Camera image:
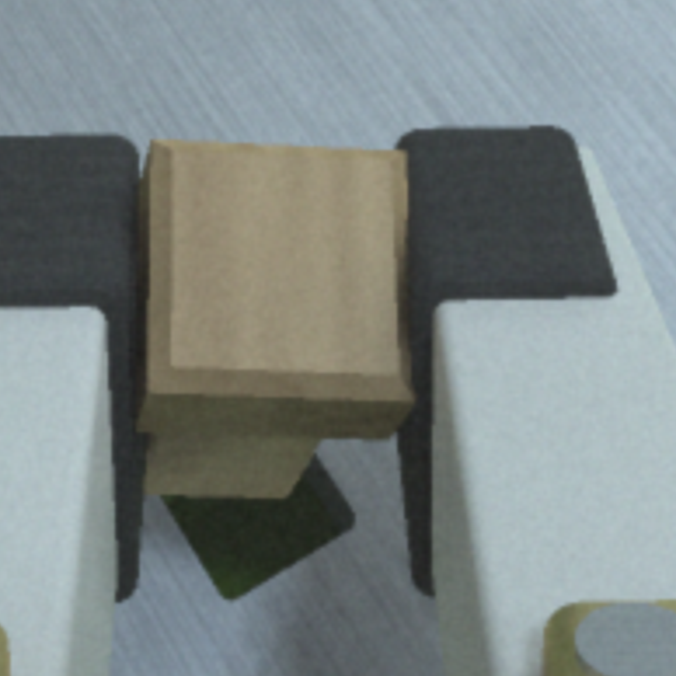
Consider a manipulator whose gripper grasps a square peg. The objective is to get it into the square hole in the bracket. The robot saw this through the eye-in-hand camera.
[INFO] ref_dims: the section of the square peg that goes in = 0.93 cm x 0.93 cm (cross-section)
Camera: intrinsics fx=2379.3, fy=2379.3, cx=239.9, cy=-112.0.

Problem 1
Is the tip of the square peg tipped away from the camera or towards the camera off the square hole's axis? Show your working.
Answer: Tip at (212, 417)
20 mm back along its center line: (262, 308)
If it were straight, that would be at (199, 275)
The difference has a component of 34.9 px towards the camera
At about 17.89 px/mm, that's 34.9 / 17.89 = 2.0 mm
Its top leans asin(2.0 / 20) = 6° that way, so its tip points away from the camera
=> Away
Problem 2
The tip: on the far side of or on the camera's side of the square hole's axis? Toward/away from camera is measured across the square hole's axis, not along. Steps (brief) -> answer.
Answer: Tip at (212, 417), square hole at (252, 498)
Gap along the axis ≈ 7.5 mm
Pushed straight in, it lands at (216, 462)
Its miss has a component of 38.9 px away from the camera
Scale that way ≈ 15.83 px/mm
Offset = 38.9 / 15.83 = 2.5 mm
=> Far side
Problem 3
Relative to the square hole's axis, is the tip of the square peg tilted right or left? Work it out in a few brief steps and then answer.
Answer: Tip at (212, 417)
20 mm back along its center line: (262, 308)
If it were straight, that would be at (199, 275)
The difference has a component of 60.0 px right
At about 19.32 px/mm, that's 60.0 / 19.32 = 3.1 mm
Its top leans asin(3.1 / 20) = 9° that way, so its tip points left
=> Left
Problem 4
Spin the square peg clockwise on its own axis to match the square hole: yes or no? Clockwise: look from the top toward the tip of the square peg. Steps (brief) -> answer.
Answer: Across its tip, its midline runs from (133, 414) to (290, 419)
Matched to the square hole, that would run from (144, 455) to (279, 380)
So it's rolled about 31° clockwise
=> No
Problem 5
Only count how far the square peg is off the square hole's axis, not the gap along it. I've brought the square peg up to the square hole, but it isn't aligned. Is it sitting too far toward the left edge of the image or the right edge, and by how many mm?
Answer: The left edge, 2.1 mm
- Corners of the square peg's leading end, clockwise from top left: (135, 337), (289, 343), (291, 498), (132, 494)
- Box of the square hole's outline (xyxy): [145, 395, 361, 606]
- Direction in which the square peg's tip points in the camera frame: [-0.14, 0.48, 0.87]
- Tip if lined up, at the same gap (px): (250, 454)
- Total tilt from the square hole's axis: 11°
